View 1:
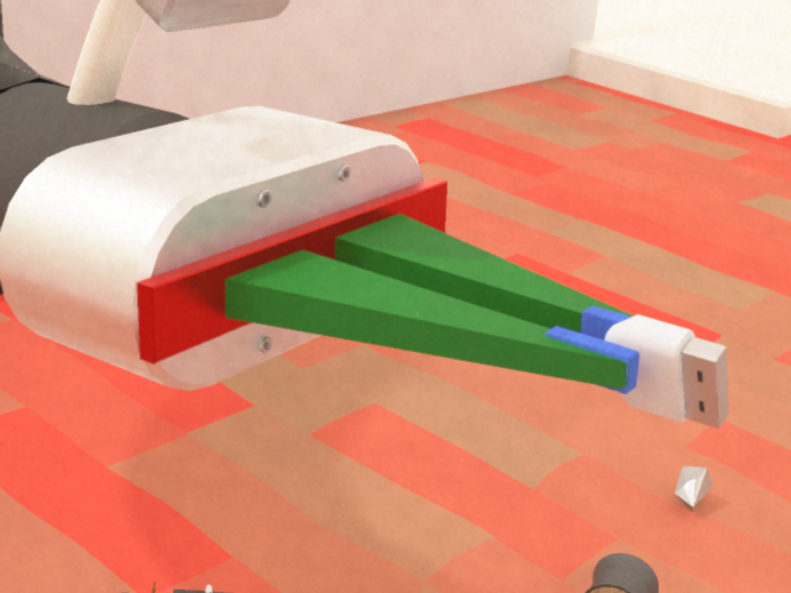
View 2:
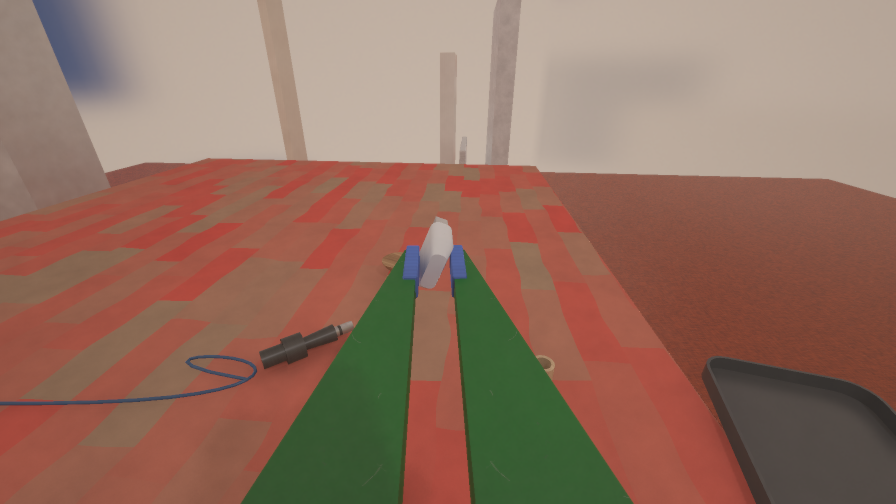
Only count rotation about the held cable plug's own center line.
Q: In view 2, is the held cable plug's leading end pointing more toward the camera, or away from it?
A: away

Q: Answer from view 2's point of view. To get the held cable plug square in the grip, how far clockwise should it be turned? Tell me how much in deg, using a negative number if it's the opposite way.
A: -21.7
